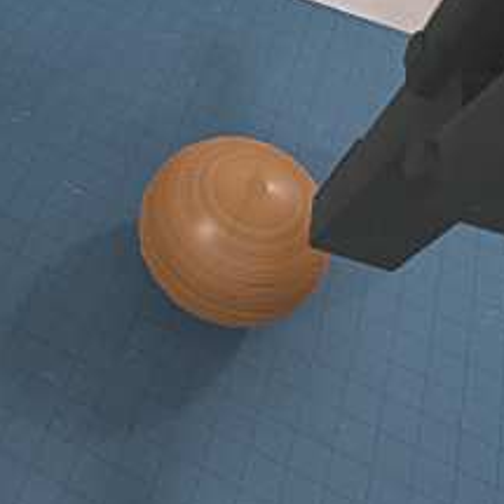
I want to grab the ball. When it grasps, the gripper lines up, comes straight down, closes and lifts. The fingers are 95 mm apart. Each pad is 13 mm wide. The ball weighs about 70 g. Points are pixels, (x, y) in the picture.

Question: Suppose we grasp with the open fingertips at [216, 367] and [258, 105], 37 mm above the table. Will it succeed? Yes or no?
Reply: Yes
